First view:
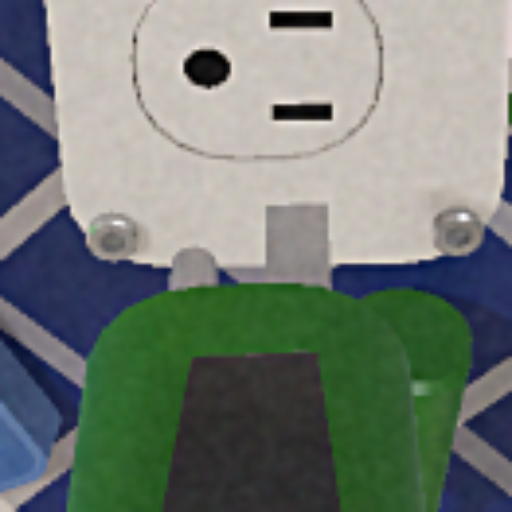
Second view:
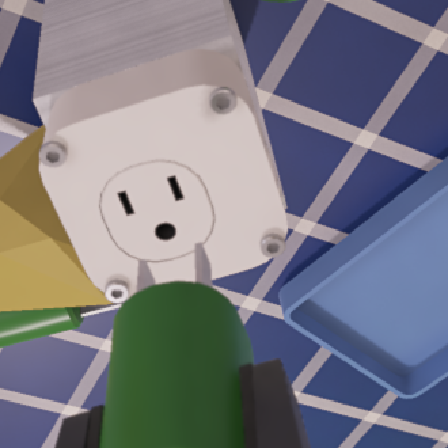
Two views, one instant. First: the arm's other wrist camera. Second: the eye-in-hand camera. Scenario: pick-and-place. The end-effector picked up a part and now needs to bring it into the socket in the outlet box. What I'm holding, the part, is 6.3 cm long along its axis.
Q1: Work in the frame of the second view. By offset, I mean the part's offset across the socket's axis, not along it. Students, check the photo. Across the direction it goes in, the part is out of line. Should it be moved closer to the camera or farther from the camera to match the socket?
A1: Farther

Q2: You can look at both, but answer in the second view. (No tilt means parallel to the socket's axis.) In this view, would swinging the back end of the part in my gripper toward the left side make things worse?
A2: Yes

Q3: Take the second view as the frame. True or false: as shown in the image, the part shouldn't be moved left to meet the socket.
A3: False
